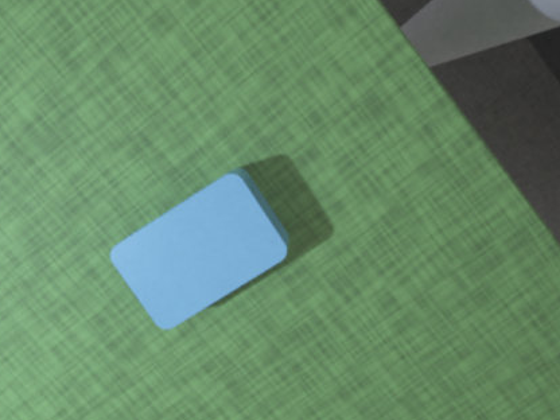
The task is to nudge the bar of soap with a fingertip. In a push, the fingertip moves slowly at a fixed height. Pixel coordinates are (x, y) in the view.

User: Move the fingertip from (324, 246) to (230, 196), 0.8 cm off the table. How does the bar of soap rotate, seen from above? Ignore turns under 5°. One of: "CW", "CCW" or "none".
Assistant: CCW
